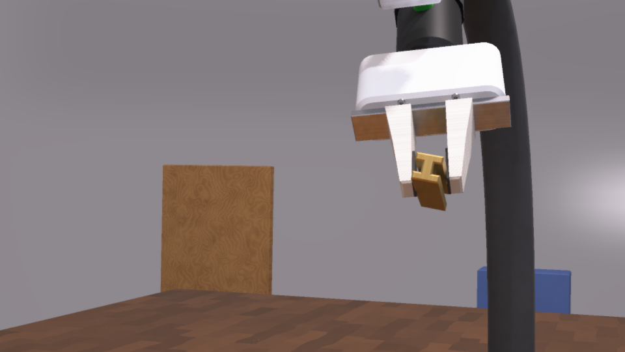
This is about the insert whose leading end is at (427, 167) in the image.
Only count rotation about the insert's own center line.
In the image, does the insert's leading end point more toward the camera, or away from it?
toward

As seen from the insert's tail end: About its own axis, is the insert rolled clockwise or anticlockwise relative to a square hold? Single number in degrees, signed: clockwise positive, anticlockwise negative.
-16

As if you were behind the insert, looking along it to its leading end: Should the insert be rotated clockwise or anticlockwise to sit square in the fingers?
clockwise

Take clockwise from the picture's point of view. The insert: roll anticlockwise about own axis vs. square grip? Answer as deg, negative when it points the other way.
-16
